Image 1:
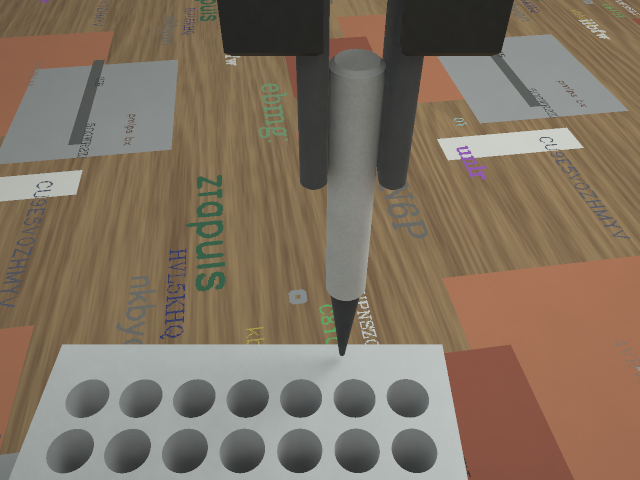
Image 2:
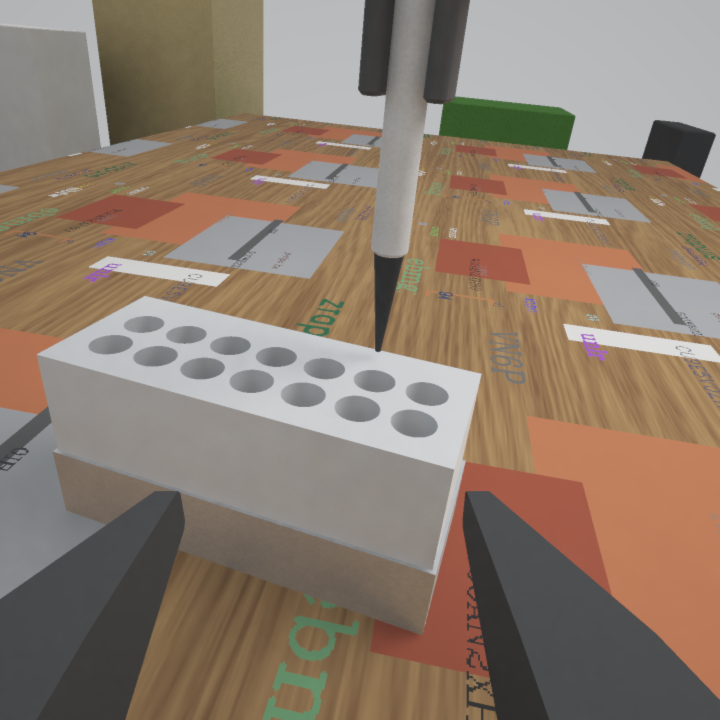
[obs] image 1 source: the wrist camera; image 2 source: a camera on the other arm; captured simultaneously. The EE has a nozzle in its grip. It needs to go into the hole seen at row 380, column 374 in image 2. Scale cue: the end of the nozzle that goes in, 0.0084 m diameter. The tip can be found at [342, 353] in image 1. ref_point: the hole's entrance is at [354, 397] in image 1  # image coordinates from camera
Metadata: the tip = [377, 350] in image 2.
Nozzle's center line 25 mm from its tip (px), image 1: [344, 301]
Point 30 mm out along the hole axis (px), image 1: [359, 336]
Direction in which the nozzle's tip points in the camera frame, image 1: [0.00, 0.70, 0.71]
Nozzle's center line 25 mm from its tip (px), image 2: [386, 272]
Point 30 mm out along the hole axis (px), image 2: [385, 281]
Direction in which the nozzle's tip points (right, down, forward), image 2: [-0.08, 0.87, 0.49]
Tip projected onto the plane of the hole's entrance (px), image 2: [377, 357]
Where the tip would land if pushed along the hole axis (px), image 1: [341, 358]
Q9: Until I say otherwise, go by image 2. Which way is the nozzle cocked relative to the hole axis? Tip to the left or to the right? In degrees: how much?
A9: 0°
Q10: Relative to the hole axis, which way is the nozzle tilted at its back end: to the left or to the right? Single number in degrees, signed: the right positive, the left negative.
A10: 0
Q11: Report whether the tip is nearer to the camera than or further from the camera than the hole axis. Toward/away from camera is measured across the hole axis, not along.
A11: Further
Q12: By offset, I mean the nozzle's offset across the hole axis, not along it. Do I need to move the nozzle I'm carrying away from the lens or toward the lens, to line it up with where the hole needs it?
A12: I need to move it toward the lens.
